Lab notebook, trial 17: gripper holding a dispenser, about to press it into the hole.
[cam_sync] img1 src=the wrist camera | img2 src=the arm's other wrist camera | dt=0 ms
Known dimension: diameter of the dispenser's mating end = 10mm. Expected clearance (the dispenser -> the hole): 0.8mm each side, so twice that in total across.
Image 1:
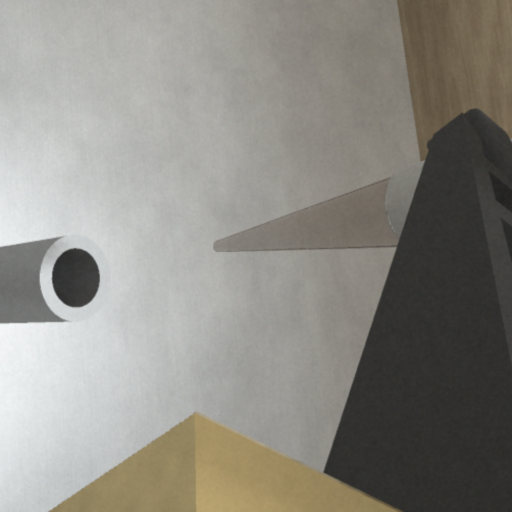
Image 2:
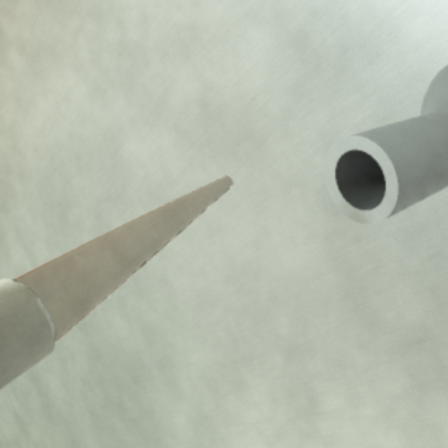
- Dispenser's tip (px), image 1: (217, 246)
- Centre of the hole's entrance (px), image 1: (76, 277)
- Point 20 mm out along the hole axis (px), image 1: (142, 271)
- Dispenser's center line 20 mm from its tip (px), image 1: (294, 231)
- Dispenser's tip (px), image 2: (228, 181)
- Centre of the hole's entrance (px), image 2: (360, 180)
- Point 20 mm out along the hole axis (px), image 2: (303, 203)
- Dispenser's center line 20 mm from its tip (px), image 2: (148, 234)
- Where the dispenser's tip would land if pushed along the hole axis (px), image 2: (328, 149)
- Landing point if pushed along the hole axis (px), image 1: (107, 259)
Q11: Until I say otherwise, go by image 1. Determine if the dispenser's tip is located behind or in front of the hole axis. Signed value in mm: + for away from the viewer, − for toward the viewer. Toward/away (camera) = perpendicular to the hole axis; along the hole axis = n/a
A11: 8.2
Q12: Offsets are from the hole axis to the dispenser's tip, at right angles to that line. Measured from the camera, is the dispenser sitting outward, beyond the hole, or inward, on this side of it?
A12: Outward
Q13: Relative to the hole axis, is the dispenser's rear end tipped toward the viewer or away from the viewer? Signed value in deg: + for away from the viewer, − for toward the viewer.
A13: -9.7
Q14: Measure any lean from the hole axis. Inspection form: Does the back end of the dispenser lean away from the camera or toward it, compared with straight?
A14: The back end leans 9.7° toward the camera.
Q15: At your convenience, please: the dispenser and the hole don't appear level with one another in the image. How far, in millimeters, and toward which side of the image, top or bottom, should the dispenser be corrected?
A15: Toward the bottom, 2.9 mm
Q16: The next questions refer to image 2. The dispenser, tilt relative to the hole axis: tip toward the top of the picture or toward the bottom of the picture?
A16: Up
